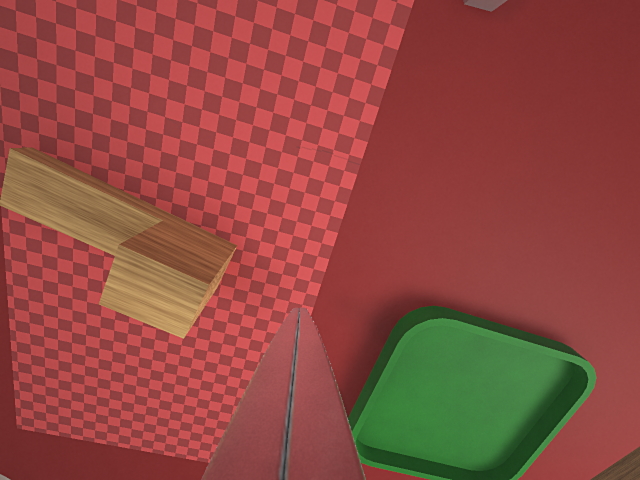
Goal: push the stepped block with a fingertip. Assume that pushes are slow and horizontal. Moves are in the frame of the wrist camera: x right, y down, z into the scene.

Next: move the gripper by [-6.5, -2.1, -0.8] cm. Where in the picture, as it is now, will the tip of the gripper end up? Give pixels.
[176, 274]

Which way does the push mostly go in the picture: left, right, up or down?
left

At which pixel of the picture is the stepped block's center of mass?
[148, 250]

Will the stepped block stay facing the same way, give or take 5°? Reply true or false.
true
